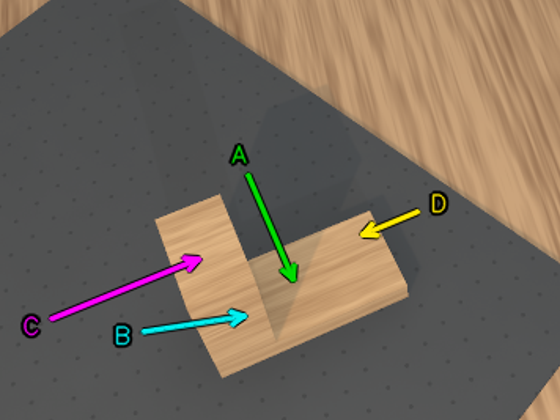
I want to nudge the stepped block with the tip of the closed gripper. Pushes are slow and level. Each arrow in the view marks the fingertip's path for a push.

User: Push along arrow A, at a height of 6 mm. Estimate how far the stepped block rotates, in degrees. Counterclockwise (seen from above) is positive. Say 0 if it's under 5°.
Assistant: -18
